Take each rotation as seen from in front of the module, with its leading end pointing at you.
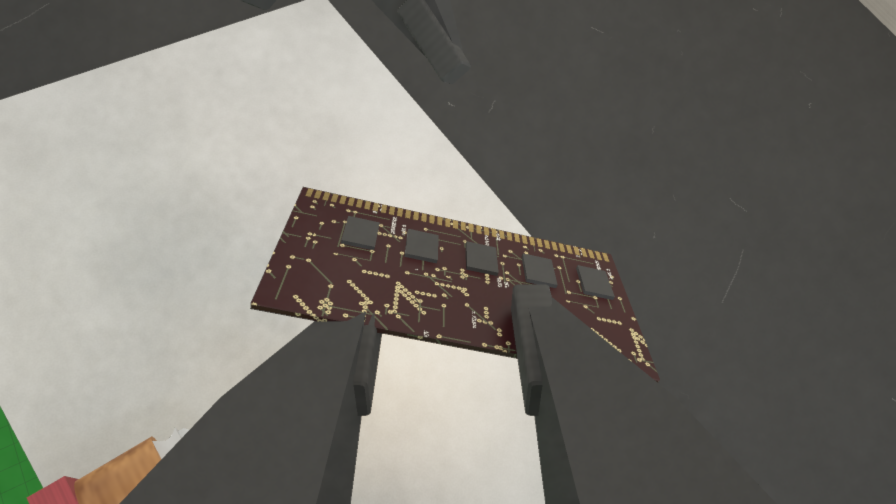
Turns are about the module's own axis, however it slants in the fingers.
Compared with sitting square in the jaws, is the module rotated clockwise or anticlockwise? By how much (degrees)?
Anticlockwise, 14 deg
